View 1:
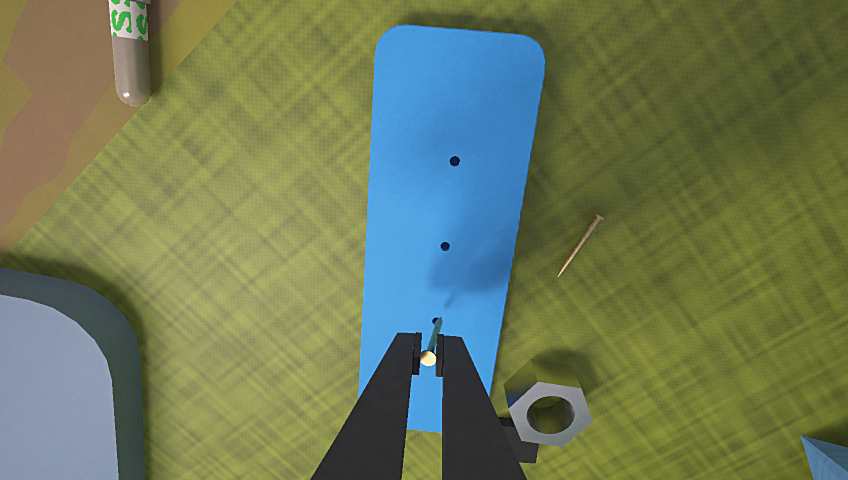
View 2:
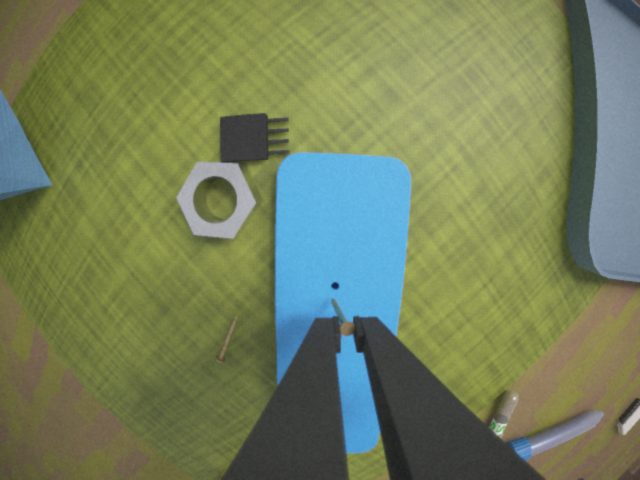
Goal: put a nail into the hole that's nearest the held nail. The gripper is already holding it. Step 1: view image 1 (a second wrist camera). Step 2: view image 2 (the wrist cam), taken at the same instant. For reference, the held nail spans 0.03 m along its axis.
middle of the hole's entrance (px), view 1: (436, 321)
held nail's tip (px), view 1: (440, 317)
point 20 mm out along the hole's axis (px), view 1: (436, 348)
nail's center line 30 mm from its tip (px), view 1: (428, 358)
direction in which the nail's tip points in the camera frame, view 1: [0.20, -0.32, 0.93]
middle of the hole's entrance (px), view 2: (335, 286)
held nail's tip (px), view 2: (332, 298)
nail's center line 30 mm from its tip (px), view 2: (347, 328)
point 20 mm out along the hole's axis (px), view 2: (337, 302)
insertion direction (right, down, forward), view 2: [0.00, -0.18, 0.98]
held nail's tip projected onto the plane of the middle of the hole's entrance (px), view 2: (331, 295)
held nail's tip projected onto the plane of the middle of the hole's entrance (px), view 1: (440, 312)
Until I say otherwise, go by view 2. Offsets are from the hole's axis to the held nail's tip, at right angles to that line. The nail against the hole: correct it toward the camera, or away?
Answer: toward the camera
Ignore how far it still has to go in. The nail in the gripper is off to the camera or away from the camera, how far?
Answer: Away from the camera, 4.2 mm.
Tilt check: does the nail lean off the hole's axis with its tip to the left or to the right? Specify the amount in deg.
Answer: left, 8.3°
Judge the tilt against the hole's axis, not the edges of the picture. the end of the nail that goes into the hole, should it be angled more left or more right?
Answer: right
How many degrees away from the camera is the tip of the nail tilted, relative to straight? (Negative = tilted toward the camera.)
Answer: -1.8°
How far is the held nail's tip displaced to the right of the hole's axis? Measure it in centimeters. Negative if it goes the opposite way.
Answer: -0.21
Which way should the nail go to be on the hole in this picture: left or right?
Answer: right
